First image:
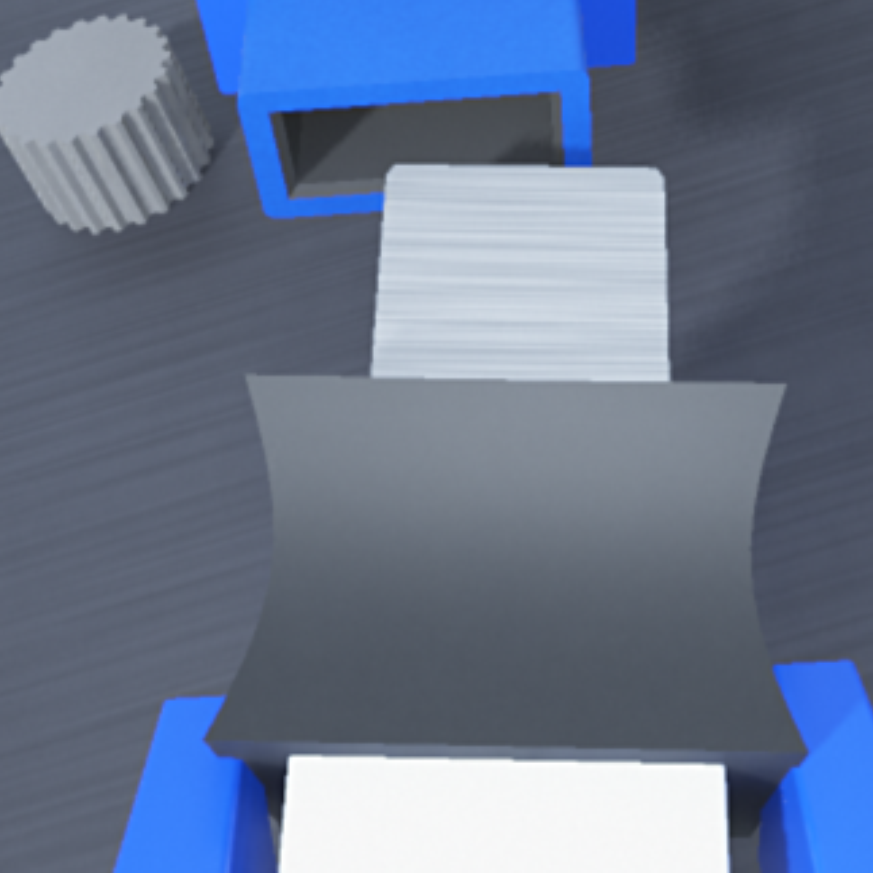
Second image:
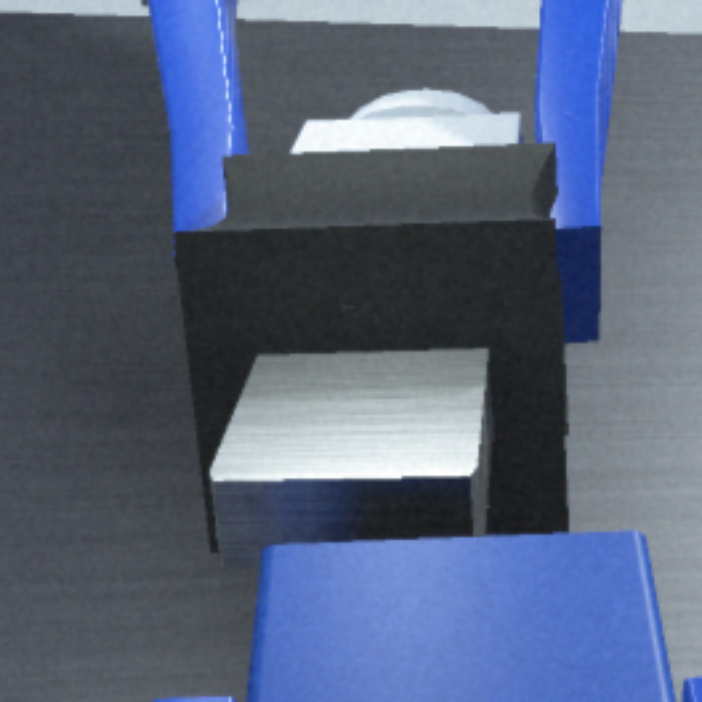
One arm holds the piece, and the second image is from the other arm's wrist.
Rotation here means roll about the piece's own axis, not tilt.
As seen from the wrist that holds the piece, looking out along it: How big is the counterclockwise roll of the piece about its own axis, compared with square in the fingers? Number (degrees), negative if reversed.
1
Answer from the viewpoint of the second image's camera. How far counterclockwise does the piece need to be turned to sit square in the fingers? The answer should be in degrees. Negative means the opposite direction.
1
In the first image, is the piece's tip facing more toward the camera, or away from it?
away
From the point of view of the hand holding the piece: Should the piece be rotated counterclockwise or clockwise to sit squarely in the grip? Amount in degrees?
clockwise, 1 degree
